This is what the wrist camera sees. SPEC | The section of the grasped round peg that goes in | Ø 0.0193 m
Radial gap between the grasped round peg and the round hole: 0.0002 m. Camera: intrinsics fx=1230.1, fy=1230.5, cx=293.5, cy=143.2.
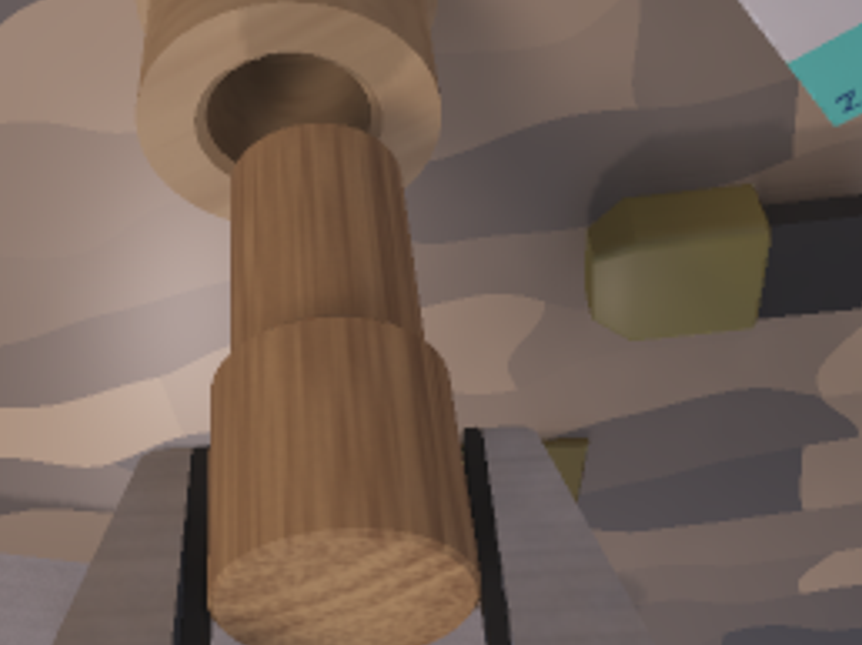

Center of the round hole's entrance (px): [288, 125]
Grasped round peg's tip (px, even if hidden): [315, 174]
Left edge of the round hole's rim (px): [205, 127]
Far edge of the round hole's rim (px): [290, 183]
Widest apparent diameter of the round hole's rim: 166 px
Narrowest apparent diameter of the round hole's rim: 122 px
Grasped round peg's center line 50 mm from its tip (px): [344, 593]
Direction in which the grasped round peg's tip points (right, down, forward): [-0.04, -0.68, 0.73]
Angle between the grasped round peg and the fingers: 2°
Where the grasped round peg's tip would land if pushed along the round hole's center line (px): [313, 123]
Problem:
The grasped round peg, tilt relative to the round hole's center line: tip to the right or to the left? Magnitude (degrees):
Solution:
Left, 1°
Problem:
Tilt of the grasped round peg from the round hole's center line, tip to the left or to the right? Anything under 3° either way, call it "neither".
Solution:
neither
